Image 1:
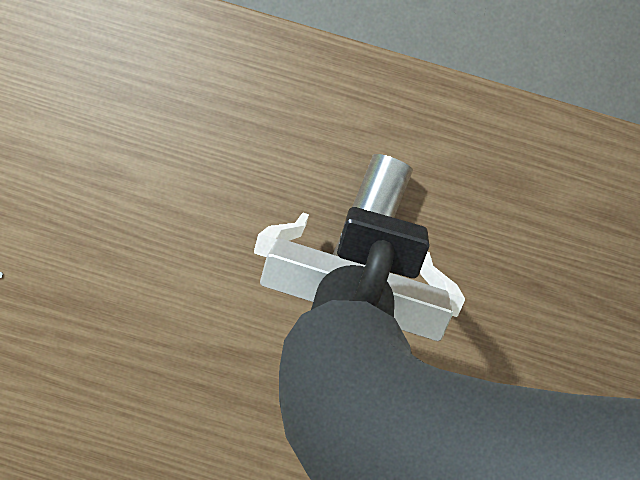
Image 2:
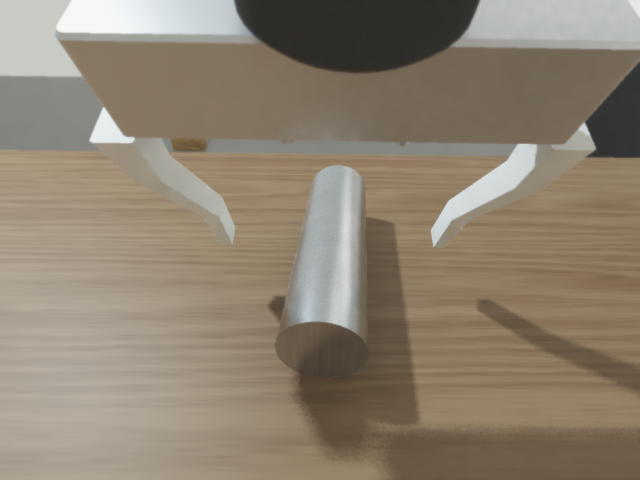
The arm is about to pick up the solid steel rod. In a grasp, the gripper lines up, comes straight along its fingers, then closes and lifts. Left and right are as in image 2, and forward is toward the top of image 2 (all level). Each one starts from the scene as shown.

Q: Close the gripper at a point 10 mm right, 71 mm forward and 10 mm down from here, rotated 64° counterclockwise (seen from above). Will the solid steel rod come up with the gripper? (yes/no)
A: no

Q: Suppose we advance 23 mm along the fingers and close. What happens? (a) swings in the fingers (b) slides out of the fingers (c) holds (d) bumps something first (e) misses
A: c

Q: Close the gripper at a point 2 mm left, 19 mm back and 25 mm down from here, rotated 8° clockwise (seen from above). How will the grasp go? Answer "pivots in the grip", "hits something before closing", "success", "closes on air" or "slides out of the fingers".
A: pivots in the grip

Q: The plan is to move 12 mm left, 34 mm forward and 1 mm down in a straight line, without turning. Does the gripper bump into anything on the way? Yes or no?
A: No

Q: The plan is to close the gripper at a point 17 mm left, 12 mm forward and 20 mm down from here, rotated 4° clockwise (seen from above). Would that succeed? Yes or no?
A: Yes

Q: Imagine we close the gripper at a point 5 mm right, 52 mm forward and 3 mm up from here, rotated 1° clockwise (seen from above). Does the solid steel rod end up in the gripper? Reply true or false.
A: false

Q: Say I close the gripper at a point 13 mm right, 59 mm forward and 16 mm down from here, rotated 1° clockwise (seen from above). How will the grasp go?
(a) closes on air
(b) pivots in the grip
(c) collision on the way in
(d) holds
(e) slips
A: b

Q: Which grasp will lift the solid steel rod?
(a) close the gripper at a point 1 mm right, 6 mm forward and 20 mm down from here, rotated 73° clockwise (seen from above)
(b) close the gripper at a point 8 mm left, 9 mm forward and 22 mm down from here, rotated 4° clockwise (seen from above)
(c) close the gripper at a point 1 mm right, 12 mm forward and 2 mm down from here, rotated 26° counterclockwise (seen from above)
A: (b)

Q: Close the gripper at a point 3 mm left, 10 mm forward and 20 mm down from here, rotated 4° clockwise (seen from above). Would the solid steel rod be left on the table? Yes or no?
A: No
